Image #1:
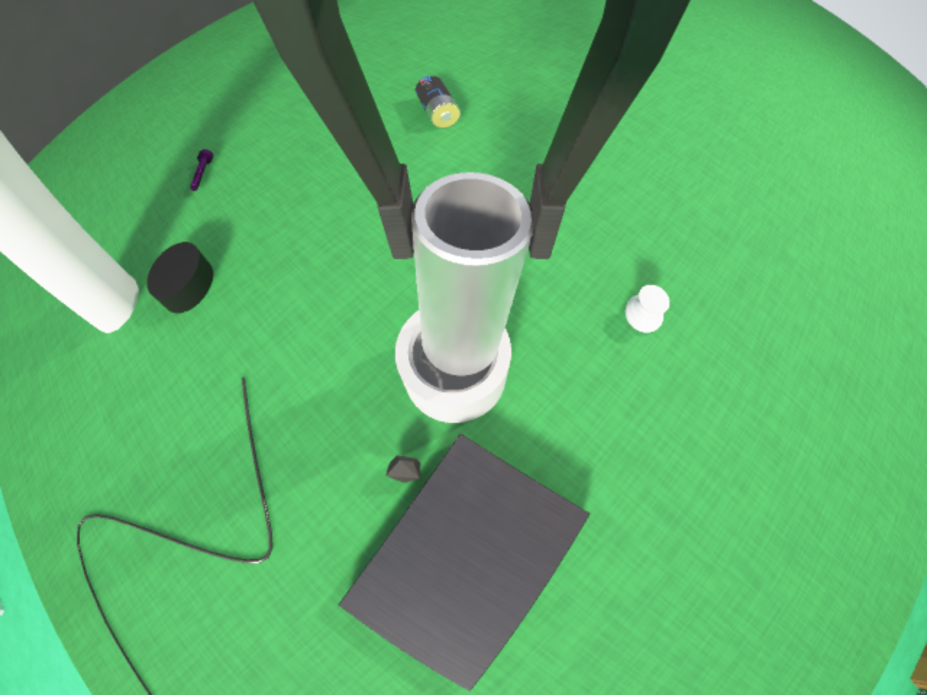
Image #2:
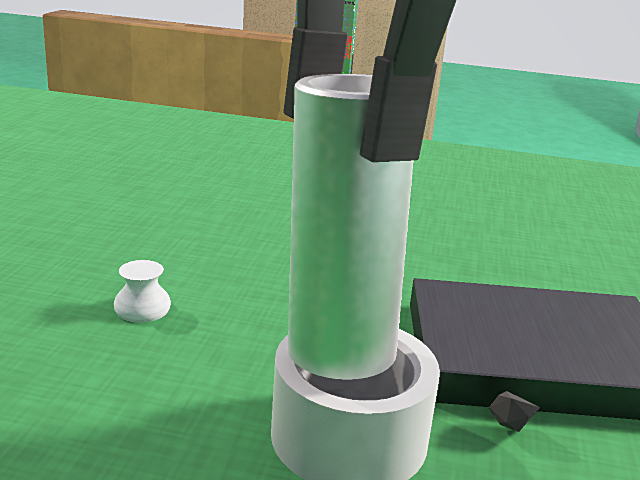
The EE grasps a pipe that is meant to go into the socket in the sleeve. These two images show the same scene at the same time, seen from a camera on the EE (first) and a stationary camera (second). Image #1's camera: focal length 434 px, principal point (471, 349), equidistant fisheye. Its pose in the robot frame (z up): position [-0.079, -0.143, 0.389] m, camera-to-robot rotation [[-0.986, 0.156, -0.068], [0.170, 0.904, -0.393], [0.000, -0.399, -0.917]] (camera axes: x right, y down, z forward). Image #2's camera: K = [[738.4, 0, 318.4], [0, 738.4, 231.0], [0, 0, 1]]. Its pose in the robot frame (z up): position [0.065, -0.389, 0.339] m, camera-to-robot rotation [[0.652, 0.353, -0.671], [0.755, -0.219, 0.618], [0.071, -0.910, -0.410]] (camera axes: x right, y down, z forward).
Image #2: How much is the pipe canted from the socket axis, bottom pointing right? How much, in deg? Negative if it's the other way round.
+2

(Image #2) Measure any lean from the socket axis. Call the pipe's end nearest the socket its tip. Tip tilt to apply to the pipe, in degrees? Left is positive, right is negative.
+2°

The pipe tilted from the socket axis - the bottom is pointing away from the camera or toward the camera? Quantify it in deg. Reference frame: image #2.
3° toward

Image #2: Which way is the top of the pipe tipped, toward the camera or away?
away

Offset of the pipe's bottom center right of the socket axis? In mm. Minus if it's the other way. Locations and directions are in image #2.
-5.7

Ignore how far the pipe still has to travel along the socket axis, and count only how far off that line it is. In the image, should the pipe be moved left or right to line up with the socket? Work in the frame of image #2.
Right

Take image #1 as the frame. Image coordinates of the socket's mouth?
(452, 349)

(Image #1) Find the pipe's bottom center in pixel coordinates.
(460, 339)

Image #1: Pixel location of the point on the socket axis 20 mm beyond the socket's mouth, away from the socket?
(451, 332)

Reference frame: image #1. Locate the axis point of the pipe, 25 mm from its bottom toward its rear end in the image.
(463, 315)

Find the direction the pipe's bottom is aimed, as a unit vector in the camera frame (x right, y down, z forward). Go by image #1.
[-0.06, 0.40, 0.92]

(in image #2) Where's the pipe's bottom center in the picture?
(342, 349)

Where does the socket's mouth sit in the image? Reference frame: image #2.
(357, 361)

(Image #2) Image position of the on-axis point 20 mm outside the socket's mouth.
(362, 311)

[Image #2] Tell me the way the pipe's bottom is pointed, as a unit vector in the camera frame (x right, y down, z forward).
[-0.04, 0.93, 0.36]

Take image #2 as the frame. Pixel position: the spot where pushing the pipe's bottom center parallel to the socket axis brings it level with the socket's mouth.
(341, 358)

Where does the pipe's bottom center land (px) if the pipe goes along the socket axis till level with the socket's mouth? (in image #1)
(460, 342)
